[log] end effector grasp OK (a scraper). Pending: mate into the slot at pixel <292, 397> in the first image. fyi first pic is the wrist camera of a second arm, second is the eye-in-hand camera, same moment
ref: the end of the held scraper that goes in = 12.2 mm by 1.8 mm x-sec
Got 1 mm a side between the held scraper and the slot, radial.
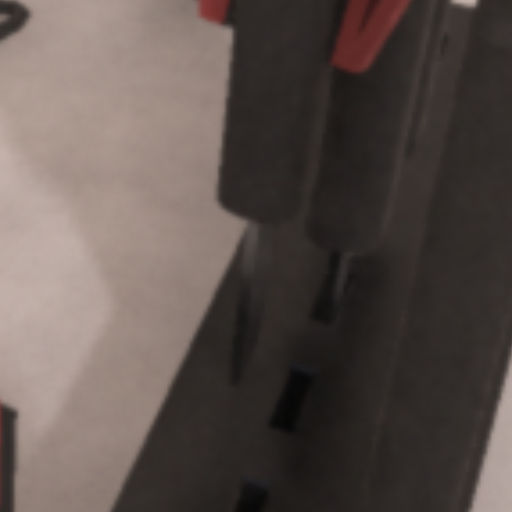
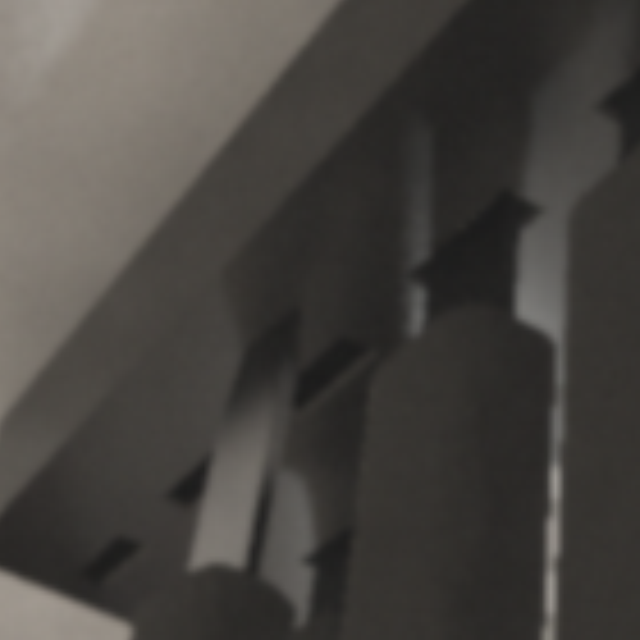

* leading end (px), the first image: (244, 364)
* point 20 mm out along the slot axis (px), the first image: (309, 300)
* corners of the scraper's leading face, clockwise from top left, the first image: (251, 342), (256, 343), (237, 386), (231, 385)
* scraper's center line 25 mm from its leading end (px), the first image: (259, 244)
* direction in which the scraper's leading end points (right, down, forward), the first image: [-0.03, 0.76, 0.65]
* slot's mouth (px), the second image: (319, 379)
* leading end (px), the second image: (271, 331)
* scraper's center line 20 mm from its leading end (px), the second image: (241, 478)
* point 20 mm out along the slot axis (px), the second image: (299, 522)
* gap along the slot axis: 0.3 mm
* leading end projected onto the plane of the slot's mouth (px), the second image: (271, 329)
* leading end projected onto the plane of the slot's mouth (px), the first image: (244, 365)

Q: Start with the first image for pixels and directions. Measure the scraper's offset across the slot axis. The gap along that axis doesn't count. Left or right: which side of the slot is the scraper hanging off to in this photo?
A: left

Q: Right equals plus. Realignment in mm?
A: 8.3 mm

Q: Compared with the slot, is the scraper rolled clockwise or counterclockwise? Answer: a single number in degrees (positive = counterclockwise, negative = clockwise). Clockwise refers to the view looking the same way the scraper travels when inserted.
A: -0.8

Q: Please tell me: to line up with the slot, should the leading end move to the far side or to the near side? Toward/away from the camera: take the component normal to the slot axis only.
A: near side
